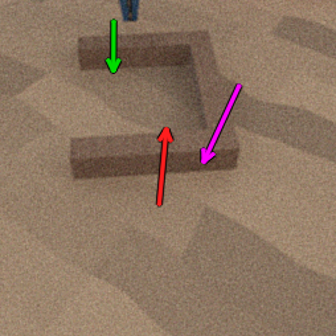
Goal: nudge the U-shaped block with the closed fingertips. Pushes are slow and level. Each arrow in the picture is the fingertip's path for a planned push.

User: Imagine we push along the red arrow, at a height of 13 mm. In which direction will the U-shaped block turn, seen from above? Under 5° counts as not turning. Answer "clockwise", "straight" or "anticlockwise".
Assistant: straight
